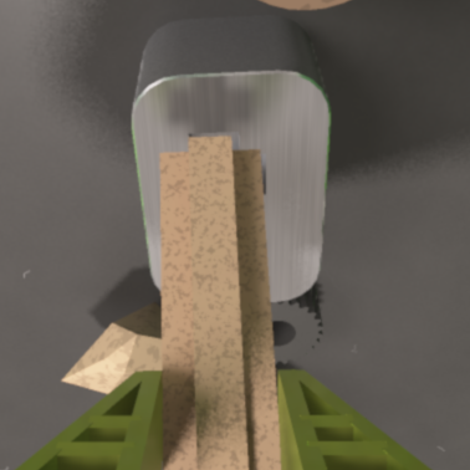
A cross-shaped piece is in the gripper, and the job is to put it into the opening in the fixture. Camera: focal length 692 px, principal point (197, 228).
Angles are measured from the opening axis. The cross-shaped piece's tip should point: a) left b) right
b
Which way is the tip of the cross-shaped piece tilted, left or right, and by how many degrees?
Left, 2 degrees
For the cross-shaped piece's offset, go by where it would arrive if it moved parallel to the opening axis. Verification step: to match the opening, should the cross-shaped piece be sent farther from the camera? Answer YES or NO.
YES
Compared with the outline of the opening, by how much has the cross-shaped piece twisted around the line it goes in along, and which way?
Clockwise, 2°.
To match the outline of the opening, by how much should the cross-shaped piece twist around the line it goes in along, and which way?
Anticlockwise, 2°.
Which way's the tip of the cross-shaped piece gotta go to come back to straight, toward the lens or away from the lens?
Away
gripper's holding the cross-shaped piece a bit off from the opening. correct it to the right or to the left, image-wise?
to the right
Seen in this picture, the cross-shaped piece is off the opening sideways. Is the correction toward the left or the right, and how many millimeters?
Toward the right, 1.0 mm
